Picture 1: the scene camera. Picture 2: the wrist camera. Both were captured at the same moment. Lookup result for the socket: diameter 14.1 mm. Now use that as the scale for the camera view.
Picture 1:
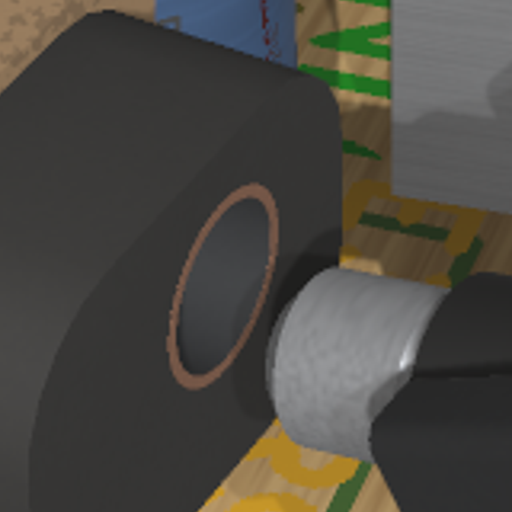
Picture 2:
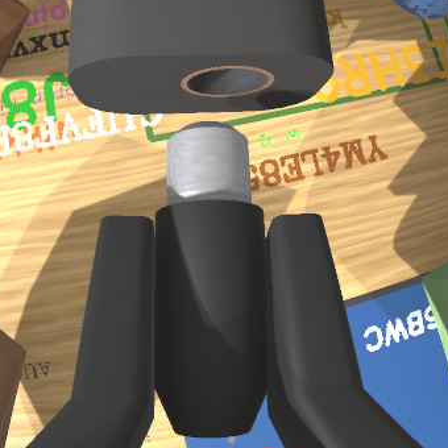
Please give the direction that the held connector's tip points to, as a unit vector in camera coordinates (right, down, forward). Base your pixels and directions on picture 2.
[0.00, -0.89, 0.45]

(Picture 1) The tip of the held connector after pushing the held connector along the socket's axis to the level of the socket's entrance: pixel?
(196, 314)

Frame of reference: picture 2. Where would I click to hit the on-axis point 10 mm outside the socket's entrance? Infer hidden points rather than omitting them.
(231, 139)

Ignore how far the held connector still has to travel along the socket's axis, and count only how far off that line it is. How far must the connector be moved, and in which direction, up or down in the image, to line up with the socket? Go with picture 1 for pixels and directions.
2.6 mm up

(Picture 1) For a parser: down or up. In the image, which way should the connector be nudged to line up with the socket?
up

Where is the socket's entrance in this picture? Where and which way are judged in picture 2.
(227, 82)

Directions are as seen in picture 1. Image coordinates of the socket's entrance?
(224, 286)

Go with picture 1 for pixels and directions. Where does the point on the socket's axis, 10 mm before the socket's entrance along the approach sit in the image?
(342, 329)

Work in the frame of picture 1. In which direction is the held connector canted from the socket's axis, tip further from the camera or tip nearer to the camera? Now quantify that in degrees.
9° further

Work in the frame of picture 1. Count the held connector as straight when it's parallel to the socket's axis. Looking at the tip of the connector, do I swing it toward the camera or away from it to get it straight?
Toward

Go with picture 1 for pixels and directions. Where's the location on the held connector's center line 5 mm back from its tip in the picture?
(359, 365)

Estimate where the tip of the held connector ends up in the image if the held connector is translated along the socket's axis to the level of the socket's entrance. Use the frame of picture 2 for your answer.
(204, 82)

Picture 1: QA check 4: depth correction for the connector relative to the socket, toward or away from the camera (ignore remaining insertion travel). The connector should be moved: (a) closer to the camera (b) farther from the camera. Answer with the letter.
b

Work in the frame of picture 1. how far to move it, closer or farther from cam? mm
farther, 3.1 mm

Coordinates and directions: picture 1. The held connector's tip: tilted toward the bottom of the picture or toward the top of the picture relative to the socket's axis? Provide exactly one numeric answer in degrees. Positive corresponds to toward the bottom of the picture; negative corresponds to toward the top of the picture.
7

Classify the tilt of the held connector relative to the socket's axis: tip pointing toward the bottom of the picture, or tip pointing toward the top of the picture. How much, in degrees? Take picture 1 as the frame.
7° down

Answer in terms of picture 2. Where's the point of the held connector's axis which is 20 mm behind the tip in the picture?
(210, 252)

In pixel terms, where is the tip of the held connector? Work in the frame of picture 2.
(207, 133)

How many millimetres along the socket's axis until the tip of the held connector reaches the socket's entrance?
8.9 mm

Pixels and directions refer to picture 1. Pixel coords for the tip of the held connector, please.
(301, 352)
